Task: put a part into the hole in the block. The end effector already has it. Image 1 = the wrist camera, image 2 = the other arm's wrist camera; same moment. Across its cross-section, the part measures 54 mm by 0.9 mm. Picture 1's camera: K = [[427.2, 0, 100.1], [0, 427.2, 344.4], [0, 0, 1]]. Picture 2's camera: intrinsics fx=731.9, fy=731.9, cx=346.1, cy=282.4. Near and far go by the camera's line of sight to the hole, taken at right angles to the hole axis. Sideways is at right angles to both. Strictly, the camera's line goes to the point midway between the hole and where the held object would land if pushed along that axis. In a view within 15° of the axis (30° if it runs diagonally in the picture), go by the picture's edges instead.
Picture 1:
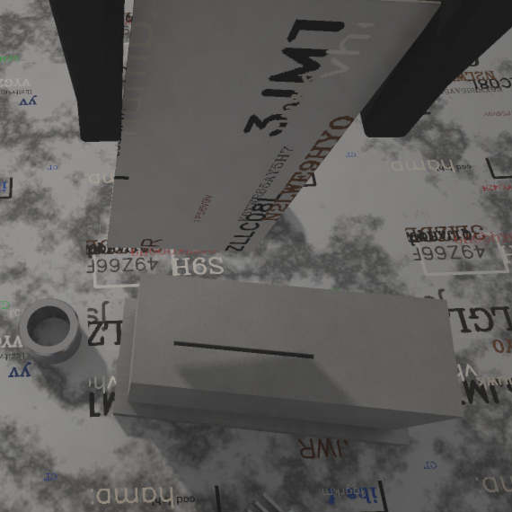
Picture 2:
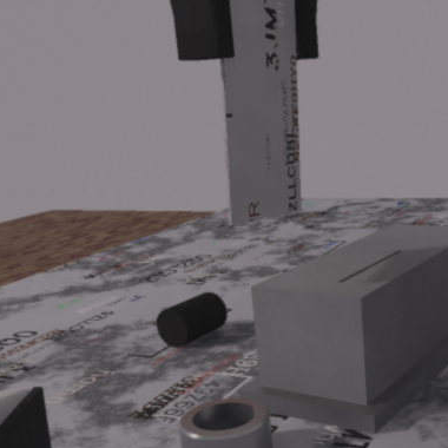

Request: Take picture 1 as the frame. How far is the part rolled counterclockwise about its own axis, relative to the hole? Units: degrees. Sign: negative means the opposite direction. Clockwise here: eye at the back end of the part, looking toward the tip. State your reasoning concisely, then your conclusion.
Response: Across its tip, its midline runs from (110,246) to (249,250)
Matched to the hole, that would run from (110,239) to (249,257)
So it's rolled about 6° counterclockwise
Final answer: 6
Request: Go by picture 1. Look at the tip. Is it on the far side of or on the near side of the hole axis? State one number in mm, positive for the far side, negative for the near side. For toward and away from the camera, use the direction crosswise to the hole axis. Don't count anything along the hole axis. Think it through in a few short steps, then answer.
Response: Picture 1: tip at (180,248), hole at (243,349)
Picture 2: tip at (268,217), hole at (372,265)
Let g be the gap along the axis, d the offset away from picture 1's camera, and s the offset to the right in picture 1
s ≈ -39.1 mm
In picture 1 it looks 11.8 mm out along the axis: 0.41 g + 0.88 d + 0.25 s = 11.8
In picture 2 it looks 20.4 mm out along the axis: 0.97 g + 0.19 d + 0.15 s = 20.4
Solving: g = 24.5 mm, d = 13.1 mm
Final answer: 13.1
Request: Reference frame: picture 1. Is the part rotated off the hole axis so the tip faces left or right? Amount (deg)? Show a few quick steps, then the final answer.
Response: Tip at (180,248)
50 mm back along its center line: (224,147)
If it were straight, that would be at (210,145)
The difference has a component of 13.1 px right
At about 3.91 px/mm, that's 13.1 / 3.91 = 3.4 mm
Its back end leans asin(3.4 / 50) = 4° that way, so its tip points left
Final answer: 4° left
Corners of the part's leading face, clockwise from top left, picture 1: (110,245), (249,249), (249,251), (110,247)
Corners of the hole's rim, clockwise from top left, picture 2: (338,281), (398,250), (402,250), (342,281)
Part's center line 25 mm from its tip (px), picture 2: (265,151)
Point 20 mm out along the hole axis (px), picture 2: (370,216)
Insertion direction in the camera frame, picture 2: [0.06, 0.96, 0.27]
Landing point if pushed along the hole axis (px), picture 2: (273,278)
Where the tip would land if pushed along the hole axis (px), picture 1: (171,278)
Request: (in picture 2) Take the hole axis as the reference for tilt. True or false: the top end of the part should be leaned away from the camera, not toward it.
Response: False
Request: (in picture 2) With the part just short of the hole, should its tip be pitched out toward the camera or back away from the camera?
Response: Back away from the camera
